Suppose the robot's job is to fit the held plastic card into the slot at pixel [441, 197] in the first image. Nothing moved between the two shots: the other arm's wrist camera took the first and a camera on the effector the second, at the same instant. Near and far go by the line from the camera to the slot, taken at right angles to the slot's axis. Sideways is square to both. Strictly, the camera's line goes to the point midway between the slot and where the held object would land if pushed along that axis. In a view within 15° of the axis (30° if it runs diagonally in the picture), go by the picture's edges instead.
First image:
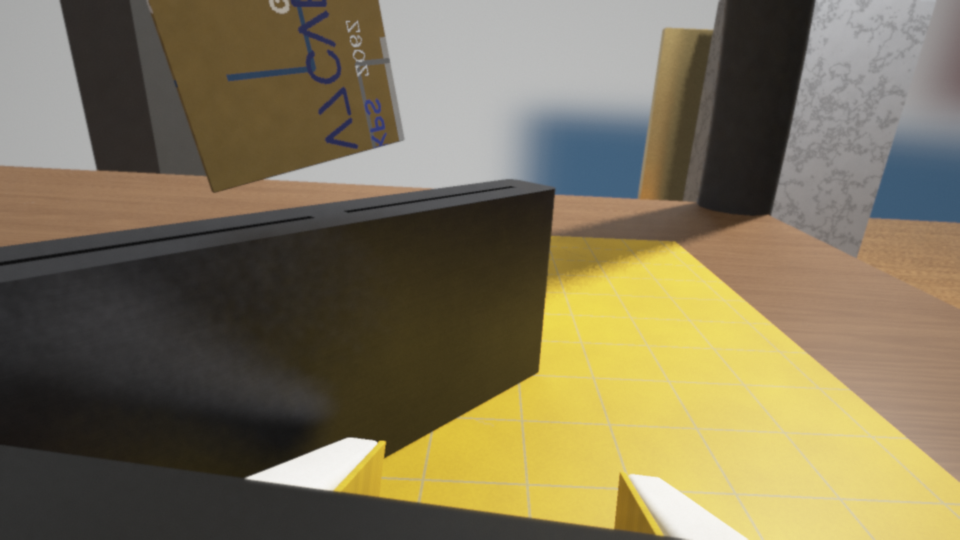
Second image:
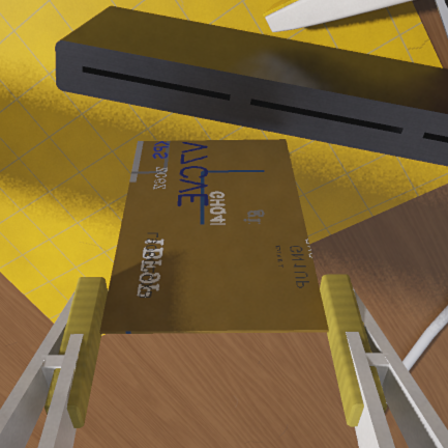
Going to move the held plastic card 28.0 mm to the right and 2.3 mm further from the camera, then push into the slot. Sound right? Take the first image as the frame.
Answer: Not yet. Swing the held plastic card's back end 10 degrees to the right, pivoting on its tip. Roll it 9 degrees clockwise, as seen from its back end. Then make that move, and guide it straight in.

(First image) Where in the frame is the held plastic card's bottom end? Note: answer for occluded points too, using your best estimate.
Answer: [324, 162]

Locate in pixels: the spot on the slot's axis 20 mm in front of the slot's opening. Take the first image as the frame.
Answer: [442, 115]

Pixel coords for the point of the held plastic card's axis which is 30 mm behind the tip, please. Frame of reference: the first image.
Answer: [288, 20]

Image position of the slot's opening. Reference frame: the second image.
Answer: [155, 83]

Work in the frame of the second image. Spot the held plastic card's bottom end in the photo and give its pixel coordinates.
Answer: [211, 140]

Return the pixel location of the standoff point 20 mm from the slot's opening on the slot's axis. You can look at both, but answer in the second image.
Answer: [142, 102]

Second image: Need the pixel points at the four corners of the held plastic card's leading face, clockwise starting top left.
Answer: [141, 140], [282, 138], [281, 141], [141, 143]

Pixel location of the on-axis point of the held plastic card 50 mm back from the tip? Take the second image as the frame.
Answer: [212, 231]

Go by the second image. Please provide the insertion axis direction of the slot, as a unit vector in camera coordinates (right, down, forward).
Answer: [0.14, -0.54, 0.83]

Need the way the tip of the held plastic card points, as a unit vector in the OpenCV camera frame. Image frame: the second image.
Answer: [0.01, -0.64, 0.77]

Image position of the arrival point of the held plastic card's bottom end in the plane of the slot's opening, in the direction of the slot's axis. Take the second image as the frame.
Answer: [214, 131]

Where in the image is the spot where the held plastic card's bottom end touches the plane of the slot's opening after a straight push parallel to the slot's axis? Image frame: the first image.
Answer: [326, 198]

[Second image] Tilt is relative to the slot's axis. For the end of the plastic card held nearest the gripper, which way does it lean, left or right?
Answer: right
